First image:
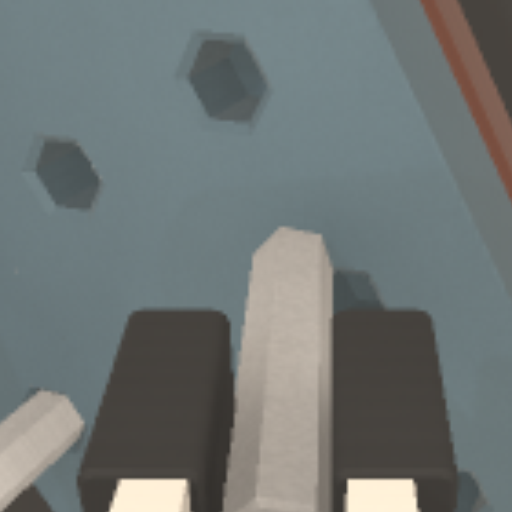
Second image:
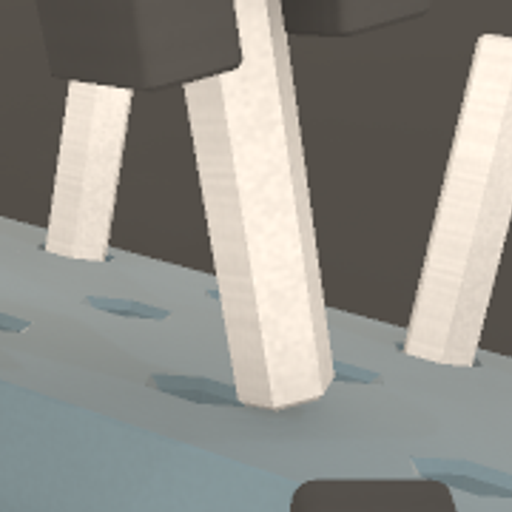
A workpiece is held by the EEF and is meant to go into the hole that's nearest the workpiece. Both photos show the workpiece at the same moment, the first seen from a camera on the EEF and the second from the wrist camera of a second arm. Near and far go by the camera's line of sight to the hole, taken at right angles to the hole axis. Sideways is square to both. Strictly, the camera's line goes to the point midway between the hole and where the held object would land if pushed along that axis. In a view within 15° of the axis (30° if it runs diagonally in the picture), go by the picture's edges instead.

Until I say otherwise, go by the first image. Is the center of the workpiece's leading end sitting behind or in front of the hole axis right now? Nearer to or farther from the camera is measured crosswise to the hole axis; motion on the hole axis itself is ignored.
In front
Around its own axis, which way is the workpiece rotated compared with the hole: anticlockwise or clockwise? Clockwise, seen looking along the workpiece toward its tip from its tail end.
Clockwise
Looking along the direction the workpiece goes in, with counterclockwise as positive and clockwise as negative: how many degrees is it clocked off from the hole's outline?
-14.0°
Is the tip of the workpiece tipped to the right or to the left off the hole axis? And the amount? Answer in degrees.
Left, 18.7 degrees
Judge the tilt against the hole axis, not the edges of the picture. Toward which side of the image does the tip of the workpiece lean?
Left
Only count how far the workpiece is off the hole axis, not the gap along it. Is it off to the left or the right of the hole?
left
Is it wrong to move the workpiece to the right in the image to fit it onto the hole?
No
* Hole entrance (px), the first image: (344, 309)
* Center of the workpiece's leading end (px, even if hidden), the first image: (293, 260)
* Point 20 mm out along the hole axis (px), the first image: (278, 387)
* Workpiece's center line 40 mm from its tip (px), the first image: (280, 468)
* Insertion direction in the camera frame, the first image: [0.37, -0.53, 0.76]
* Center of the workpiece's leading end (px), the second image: (287, 394)
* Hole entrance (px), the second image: (202, 390)
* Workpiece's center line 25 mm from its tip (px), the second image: (246, 132)
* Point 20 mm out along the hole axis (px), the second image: (241, 184)
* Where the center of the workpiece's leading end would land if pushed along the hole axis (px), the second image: (283, 411)
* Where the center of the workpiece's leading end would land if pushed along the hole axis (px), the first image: (299, 254)
